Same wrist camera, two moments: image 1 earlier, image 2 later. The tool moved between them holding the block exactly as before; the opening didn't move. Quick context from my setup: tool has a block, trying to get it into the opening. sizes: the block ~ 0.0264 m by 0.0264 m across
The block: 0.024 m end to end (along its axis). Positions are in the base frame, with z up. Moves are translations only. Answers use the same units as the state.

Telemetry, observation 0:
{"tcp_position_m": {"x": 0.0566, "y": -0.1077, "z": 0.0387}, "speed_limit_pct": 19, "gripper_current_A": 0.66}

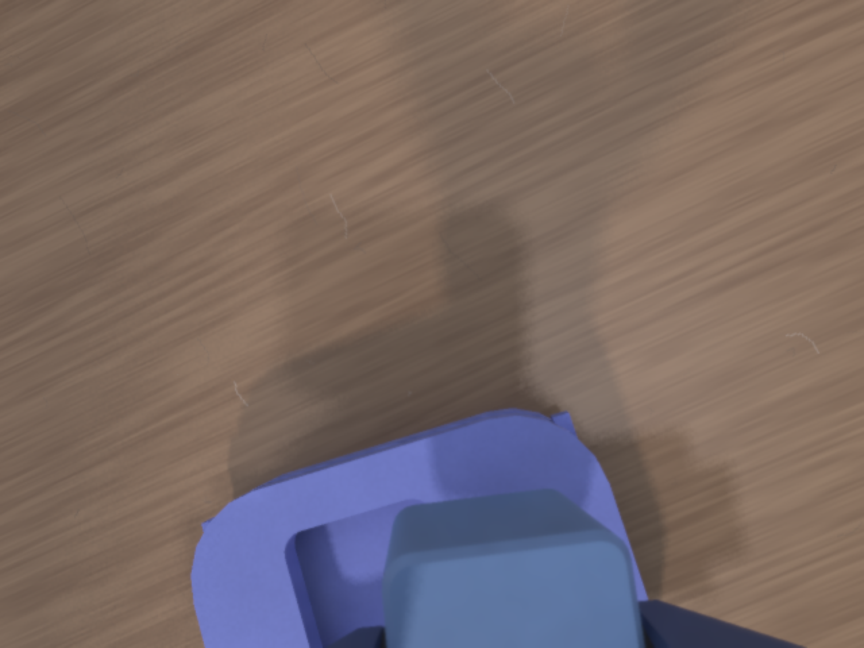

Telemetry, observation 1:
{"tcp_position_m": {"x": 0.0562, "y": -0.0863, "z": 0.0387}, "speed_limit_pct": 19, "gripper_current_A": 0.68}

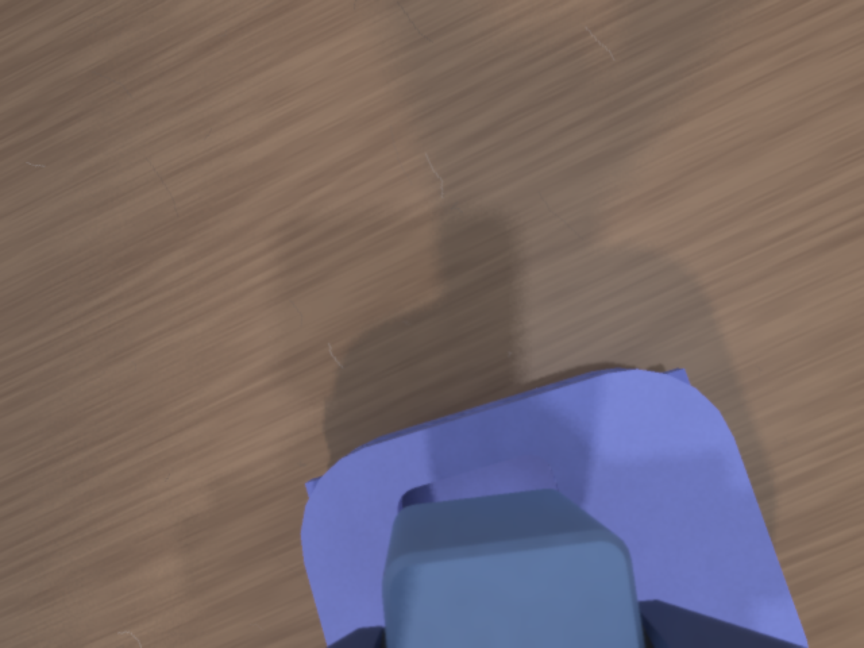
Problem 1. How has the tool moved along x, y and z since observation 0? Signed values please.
{"x": -0.0004, "y": 0.0214, "z": 0.0000}
